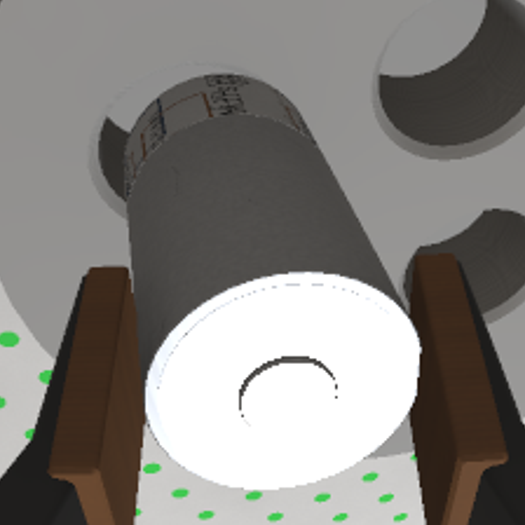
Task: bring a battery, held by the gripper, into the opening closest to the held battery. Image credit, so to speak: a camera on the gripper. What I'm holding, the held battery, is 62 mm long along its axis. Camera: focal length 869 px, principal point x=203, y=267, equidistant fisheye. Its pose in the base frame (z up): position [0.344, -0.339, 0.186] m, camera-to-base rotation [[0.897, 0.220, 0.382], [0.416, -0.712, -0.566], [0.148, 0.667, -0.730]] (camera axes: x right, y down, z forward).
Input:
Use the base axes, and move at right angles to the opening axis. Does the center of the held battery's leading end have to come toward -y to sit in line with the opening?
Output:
Yes
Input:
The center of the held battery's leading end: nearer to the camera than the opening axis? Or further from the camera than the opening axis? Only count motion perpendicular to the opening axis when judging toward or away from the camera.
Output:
Nearer
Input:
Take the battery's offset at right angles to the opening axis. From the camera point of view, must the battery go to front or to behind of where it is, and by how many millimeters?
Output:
To behind, 1.1 mm
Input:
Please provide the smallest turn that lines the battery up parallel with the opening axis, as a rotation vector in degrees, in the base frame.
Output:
[8, 6, 0]
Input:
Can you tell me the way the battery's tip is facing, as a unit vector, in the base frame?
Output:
[0.10, -0.14, -0.98]
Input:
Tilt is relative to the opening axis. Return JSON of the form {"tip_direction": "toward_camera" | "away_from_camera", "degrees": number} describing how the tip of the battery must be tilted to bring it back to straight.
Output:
{"tip_direction": "toward_camera", "degrees": 10}
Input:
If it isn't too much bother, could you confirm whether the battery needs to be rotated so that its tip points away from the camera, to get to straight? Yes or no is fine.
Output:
No
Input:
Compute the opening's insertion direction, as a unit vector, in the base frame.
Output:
[0.00, 0.00, -1.00]
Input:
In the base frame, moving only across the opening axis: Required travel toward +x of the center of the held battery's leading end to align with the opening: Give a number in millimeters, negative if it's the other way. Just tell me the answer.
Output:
-2.5
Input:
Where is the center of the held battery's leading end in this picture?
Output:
x=218, y=162
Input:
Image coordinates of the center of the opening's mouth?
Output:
x=192, y=153
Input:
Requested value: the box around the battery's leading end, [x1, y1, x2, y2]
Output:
[123, 73, 311, 243]
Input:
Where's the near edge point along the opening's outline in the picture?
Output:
x=171, y=74
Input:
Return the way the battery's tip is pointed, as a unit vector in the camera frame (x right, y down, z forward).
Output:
[-0.11, -0.53, 0.84]
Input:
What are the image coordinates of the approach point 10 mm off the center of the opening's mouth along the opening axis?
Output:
x=201, y=186
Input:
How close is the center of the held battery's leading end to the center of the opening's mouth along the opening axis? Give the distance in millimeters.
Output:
6.3 mm
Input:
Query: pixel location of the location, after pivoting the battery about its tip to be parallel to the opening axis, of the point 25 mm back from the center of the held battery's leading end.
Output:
x=245, y=257
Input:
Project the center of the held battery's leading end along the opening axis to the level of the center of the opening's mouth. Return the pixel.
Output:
x=213, y=142
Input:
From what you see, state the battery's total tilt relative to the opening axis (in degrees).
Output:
10
